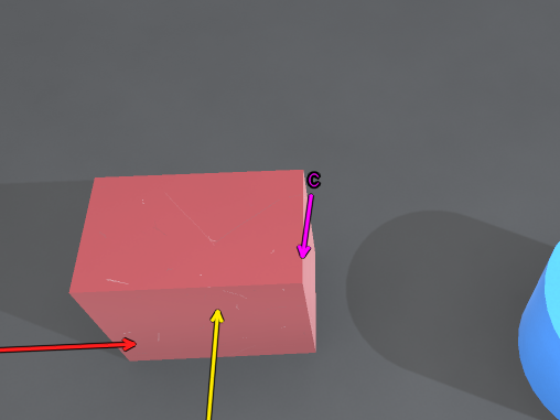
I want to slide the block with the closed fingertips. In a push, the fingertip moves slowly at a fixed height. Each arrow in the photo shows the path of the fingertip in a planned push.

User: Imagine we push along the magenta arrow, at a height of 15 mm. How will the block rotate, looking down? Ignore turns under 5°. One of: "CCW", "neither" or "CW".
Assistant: CW
